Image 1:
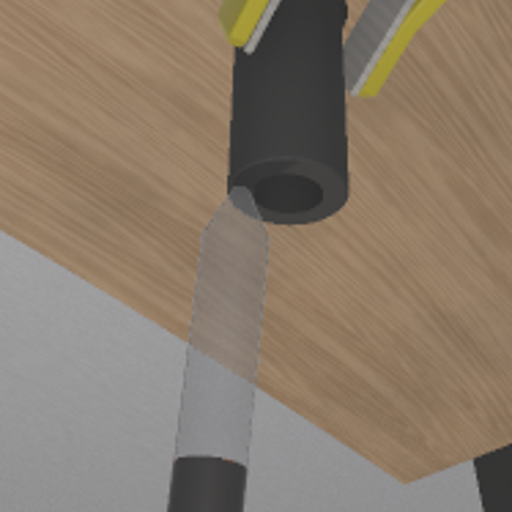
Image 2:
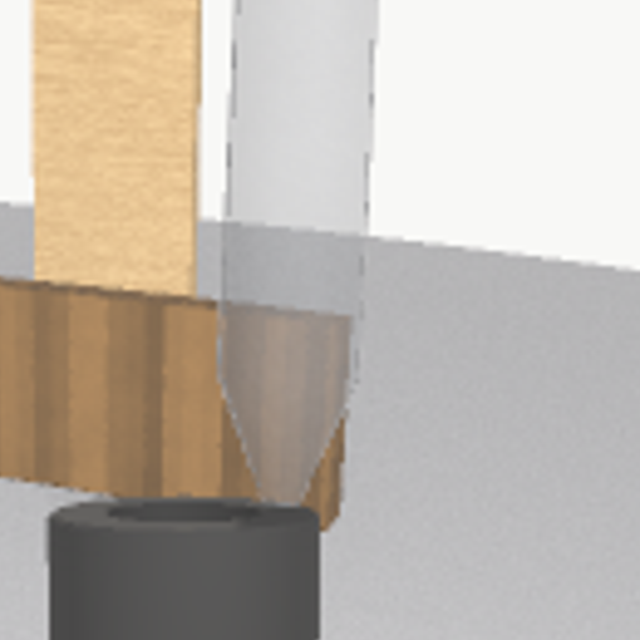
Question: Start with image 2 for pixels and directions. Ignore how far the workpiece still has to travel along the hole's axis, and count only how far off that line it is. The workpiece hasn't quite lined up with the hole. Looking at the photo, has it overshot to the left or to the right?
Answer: It has overshot to the right.

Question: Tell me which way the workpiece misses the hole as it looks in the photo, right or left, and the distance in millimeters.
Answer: Right, 8.0 millimeters

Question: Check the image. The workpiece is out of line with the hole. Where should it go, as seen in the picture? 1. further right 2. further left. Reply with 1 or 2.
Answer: 2

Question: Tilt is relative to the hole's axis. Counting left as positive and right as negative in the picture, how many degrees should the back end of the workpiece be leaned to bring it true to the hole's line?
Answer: 2.8°

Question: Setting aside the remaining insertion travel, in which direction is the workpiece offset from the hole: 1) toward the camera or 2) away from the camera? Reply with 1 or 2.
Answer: 2

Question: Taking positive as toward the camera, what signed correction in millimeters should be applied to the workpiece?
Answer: +3.4 mm

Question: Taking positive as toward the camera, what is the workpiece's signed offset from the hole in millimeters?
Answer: -3.4 mm
